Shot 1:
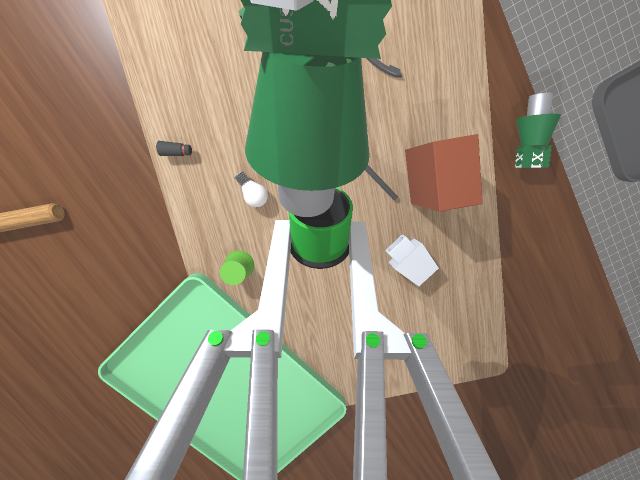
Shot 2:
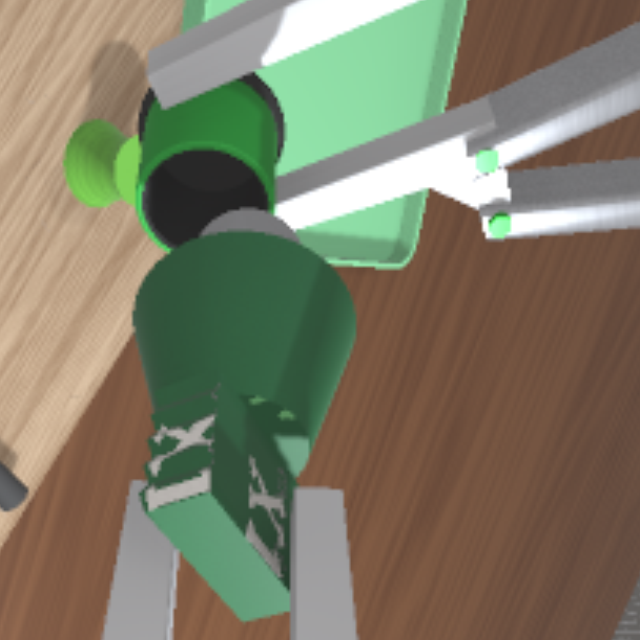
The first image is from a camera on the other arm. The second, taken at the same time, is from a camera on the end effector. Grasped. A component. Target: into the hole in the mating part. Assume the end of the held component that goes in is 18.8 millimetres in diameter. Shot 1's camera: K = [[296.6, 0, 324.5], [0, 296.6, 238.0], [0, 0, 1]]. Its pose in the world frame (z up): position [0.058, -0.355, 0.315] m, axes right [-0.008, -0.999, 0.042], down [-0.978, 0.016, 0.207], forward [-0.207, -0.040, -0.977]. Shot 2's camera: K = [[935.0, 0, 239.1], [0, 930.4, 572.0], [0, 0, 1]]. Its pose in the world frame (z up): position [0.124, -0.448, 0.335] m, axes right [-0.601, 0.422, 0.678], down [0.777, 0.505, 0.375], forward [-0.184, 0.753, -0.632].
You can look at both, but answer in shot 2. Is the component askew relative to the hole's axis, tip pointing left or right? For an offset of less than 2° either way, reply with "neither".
neither
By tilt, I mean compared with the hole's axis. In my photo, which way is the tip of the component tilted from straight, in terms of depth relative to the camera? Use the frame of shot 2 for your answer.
Away from the camera
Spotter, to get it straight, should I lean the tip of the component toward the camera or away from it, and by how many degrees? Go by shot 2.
Toward the camera, 3°
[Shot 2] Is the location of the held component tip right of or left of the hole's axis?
Right
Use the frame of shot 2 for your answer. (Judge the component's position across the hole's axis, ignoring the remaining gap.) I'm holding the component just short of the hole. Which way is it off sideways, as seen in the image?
Right.
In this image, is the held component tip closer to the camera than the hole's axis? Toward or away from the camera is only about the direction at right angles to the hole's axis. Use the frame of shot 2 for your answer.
No
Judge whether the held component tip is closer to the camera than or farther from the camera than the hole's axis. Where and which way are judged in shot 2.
Farther
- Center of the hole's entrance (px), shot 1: x=320, y=205
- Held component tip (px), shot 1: x=306, y=197
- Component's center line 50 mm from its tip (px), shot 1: x=313, y=28
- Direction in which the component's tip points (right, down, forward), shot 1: [-0.08, 0.61, 0.78]
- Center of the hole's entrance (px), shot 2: x=205, y=207
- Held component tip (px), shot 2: x=249, y=255
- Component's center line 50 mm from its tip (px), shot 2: x=234, y=465
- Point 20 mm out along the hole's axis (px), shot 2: x=199, y=282
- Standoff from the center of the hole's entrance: 10.2 mm
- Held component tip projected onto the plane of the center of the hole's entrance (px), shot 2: x=250, y=218
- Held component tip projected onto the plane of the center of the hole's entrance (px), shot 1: x=306, y=217
